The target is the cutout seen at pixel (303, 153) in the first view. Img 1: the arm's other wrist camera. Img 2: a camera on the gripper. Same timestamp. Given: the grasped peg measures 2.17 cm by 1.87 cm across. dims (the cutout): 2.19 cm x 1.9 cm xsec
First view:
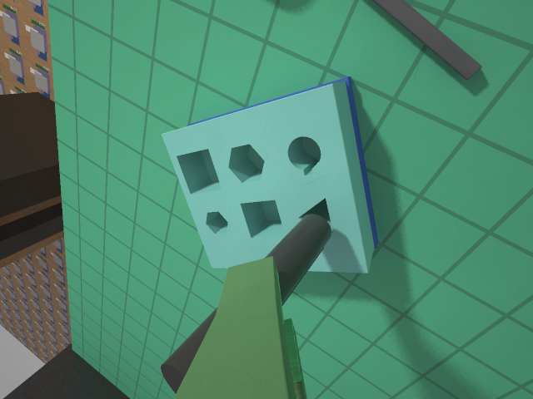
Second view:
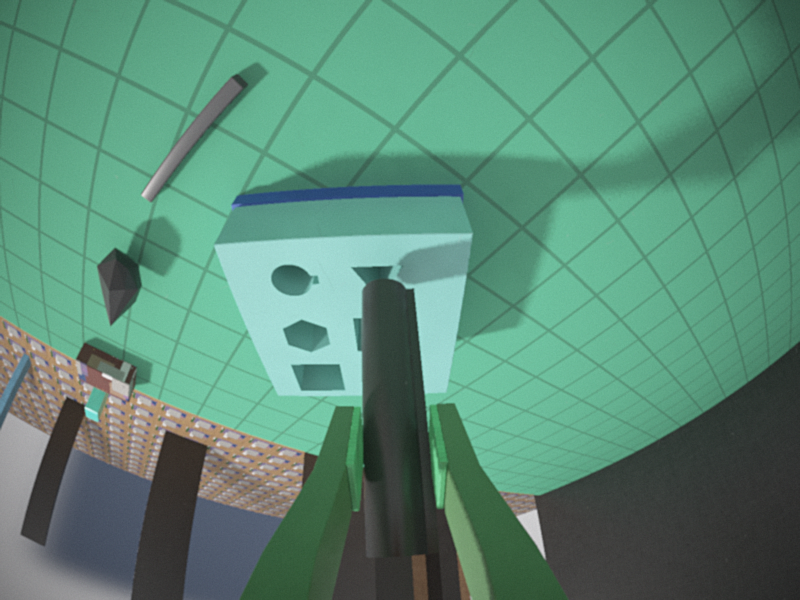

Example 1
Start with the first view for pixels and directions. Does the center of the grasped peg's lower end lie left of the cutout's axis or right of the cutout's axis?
right

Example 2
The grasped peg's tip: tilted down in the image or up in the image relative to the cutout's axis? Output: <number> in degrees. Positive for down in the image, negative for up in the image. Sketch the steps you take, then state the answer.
Tip at (315, 228)
30 mm back along its center line: (290, 259)
If it were straight, that would be at (297, 258)
The difference has a component of 3.0 px down in the image
At about 1.7 px/mm, that's 3.0 / 1.7 = 1.8 mm
Its rear end leans asin(1.8 / 30) = 3° that way, so its tip points up in the image
Final answer: -3

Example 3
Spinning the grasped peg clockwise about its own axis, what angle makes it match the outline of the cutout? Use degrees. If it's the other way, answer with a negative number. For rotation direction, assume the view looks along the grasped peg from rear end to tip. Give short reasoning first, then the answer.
Across its tip, its midline runs from (311, 211) to (319, 245)
Matched to the cutout, that would run from (311, 211) to (319, 245)
So it's rolled about 0°
Final answer: 0

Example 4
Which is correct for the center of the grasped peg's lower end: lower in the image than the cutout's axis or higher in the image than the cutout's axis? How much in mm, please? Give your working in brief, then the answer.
Tip at (315, 228), cutout at (303, 153)
Gap along the axis ≈ 10.5 mm
Pushed straight in, it lands at (320, 220)
Its miss has a component of 63.3 px down in the image
Scale that way ≈ 1.62 px/mm
Offset = 63.3 / 1.62 = 39.1 mm
Final answer: lower, 39.1 mm
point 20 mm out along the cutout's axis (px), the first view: (291, 164)
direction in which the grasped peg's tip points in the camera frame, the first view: [0.54, -0.41, 0.74]
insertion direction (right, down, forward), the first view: [0.42, -0.39, 0.82]
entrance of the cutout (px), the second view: (291, 280)
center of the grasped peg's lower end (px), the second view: (384, 293)
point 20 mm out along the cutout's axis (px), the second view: (283, 313)
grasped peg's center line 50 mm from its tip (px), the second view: (389, 408)
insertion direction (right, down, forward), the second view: [-0.04, -0.70, 0.71]
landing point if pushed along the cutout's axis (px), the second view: (383, 276)
